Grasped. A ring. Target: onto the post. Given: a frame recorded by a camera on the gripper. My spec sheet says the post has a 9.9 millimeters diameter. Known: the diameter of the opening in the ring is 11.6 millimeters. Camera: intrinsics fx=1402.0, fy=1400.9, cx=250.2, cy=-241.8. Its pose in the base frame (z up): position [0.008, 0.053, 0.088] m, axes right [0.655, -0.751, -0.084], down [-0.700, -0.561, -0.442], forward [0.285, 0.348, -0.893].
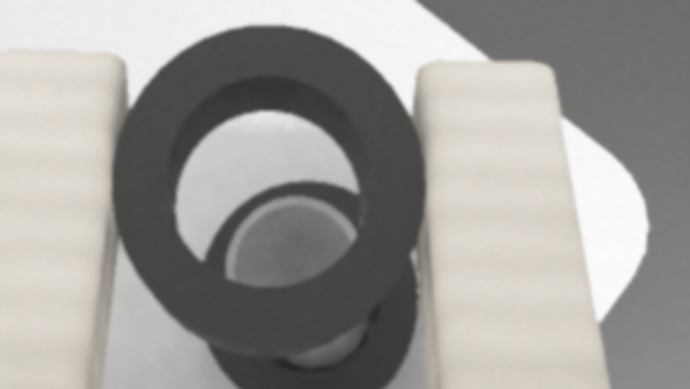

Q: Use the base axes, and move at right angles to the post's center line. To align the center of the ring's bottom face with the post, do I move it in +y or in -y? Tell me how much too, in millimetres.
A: 2.5 mm -y

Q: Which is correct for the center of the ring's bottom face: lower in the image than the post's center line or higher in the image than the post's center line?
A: higher

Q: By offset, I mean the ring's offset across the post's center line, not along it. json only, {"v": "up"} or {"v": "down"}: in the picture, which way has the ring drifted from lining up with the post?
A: {"v": "up"}

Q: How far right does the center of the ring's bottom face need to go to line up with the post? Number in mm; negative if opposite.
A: 1.1

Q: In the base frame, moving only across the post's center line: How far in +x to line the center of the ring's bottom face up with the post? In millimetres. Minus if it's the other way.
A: -1.2

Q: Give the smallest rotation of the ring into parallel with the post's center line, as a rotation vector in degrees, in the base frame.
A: [-4, -2, 0]

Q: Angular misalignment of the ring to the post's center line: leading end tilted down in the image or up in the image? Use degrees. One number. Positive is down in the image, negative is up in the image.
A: -1

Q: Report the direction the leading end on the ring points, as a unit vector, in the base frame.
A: [-0.04, 0.06, -1.00]

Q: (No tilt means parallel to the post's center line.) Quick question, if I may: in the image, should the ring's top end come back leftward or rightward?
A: It should come back 4° leftward.
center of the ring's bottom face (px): (268, 204)
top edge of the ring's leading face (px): (267, 64)
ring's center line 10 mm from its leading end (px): (268, 178)
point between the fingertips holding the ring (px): (270, 96)

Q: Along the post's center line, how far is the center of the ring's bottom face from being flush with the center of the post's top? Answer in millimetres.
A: Can't tell exactly from nearly end-on: probably 7 to 18 mm. A look from the side would settle it.
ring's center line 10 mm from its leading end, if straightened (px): (255, 176)
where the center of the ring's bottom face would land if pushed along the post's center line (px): (279, 229)
